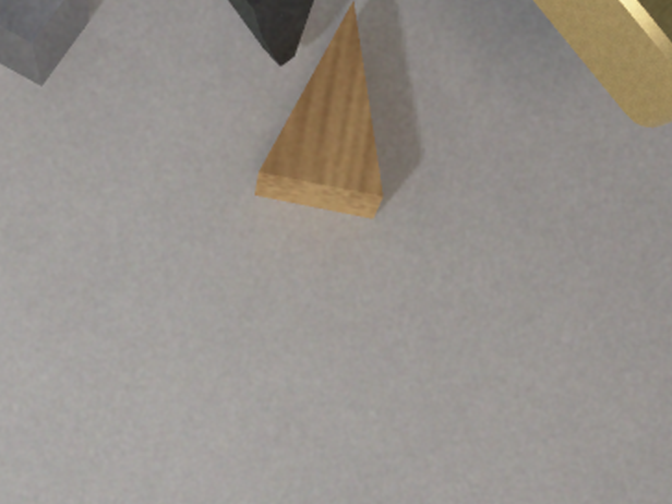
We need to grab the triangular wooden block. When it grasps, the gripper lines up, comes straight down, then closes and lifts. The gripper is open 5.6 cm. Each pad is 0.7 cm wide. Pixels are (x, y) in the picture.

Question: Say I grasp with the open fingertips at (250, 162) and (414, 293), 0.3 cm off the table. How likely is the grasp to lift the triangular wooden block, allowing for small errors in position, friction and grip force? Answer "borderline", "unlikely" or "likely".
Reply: borderline
